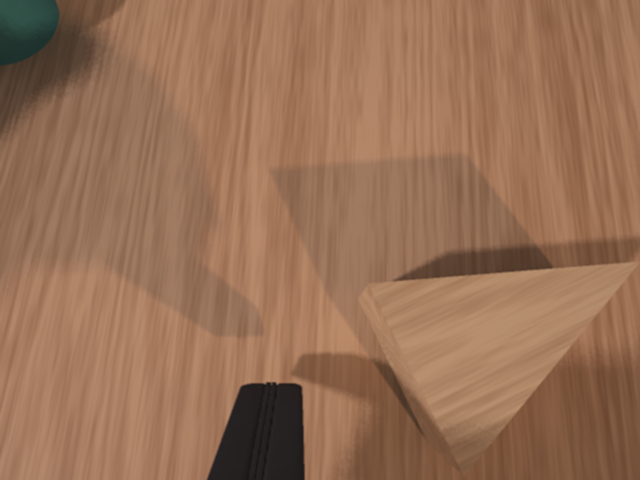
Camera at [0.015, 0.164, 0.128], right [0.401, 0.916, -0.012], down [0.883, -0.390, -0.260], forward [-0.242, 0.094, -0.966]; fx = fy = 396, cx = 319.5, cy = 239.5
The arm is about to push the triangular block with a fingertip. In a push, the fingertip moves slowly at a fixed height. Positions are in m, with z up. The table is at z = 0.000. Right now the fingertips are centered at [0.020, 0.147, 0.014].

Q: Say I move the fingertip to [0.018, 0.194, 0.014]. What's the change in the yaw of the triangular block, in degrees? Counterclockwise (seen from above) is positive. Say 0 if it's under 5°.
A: -18

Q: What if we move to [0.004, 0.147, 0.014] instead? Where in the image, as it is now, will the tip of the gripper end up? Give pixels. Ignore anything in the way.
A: [252, 333]
